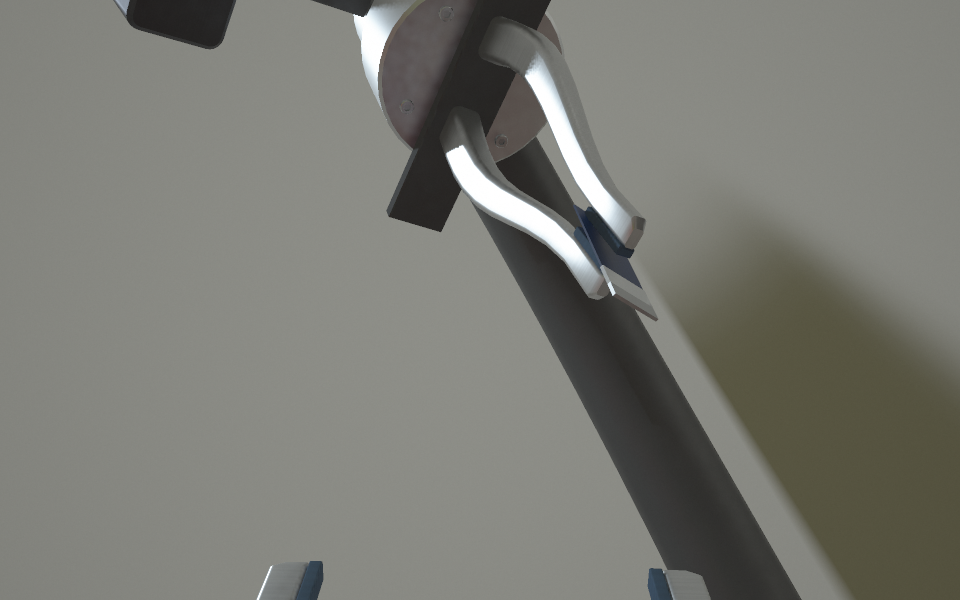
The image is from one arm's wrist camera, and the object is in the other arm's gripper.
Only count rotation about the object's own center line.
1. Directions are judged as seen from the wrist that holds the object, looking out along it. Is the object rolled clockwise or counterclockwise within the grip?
Counterclockwise

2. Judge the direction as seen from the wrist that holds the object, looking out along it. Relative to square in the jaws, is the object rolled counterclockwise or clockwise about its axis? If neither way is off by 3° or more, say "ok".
Counterclockwise

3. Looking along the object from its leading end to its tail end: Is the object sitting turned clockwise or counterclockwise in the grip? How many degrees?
13° clockwise

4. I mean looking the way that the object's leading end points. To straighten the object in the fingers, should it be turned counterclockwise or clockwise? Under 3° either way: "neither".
Clockwise
